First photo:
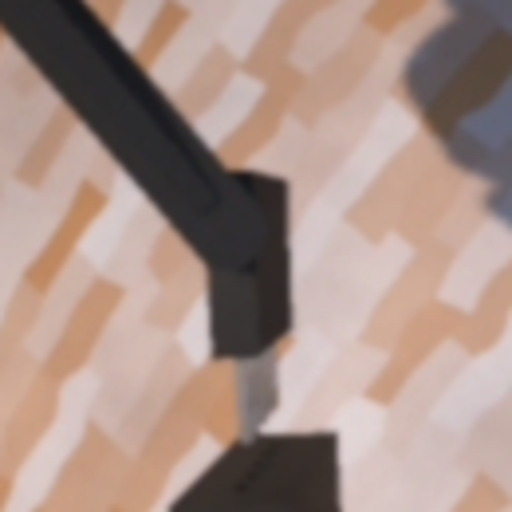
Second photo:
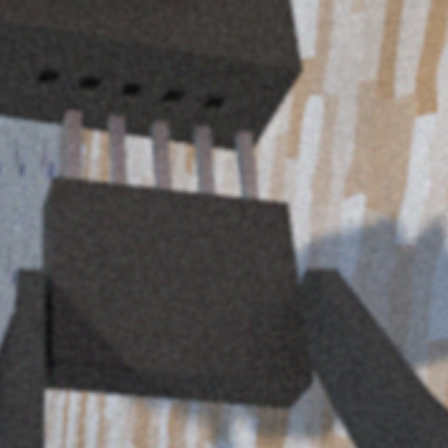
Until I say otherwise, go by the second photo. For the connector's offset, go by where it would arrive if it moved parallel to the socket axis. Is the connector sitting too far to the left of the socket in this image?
No
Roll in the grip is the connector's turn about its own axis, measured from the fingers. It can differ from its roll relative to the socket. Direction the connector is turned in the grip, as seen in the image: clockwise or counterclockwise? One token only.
clockwise
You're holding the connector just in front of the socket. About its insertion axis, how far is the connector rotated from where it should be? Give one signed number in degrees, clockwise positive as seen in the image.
-2.5°
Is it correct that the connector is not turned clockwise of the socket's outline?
Yes
